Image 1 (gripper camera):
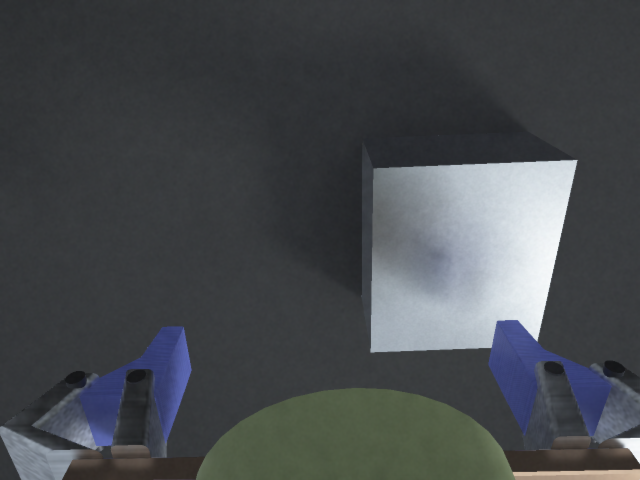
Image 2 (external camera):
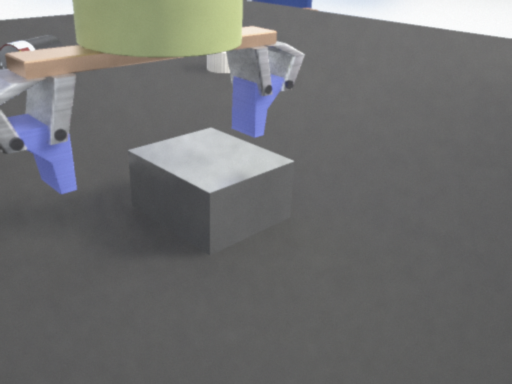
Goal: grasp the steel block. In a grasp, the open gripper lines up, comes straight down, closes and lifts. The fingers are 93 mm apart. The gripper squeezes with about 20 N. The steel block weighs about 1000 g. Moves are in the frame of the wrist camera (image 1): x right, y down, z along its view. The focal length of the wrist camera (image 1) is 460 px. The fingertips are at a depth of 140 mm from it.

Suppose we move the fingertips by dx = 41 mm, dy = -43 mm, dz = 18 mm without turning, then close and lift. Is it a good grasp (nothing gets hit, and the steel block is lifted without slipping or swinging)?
Yes

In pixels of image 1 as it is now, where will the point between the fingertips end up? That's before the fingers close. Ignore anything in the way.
[456, 209]

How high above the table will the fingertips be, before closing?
15 mm

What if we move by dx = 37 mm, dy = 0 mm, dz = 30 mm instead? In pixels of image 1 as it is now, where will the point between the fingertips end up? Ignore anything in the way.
[435, 327]

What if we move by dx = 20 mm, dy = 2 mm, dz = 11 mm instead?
[400, 343]

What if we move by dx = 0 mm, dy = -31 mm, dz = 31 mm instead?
[336, 243]

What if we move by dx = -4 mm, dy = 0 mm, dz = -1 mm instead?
[325, 347]

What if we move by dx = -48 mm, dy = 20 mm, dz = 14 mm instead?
[196, 397]

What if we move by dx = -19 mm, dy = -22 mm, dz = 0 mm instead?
[277, 275]
